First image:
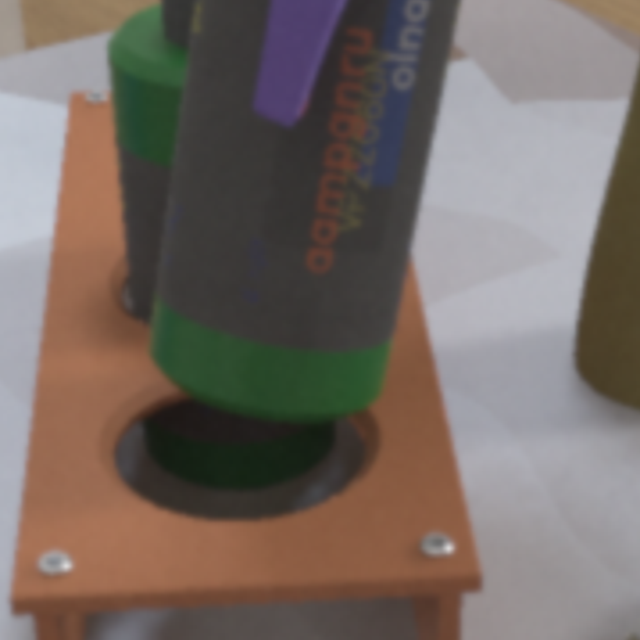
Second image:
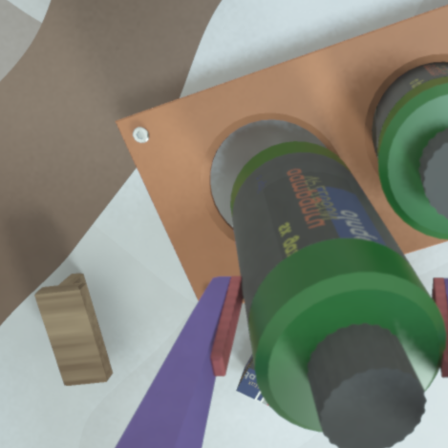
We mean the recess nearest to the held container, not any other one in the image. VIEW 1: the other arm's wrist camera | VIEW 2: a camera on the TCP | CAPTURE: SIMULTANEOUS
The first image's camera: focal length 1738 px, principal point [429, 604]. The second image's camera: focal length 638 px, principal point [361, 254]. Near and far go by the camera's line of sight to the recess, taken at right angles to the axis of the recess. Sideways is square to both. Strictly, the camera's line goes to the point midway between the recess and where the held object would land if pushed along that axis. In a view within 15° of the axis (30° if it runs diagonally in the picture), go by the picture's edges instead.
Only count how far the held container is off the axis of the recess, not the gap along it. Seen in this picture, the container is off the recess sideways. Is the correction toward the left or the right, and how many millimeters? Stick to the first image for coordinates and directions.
Toward the left, 3.8 mm

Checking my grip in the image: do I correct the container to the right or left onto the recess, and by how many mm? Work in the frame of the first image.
Left, 3.8 mm

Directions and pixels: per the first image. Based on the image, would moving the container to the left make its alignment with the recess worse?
No

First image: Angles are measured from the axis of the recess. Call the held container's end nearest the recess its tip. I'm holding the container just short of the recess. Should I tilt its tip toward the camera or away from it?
Away from the camera.

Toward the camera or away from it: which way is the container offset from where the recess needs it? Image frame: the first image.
Away

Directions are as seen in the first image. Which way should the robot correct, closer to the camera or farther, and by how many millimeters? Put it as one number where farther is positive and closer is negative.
-5.3 mm

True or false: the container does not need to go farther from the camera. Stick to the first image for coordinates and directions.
True

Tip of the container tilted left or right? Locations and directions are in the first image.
Left
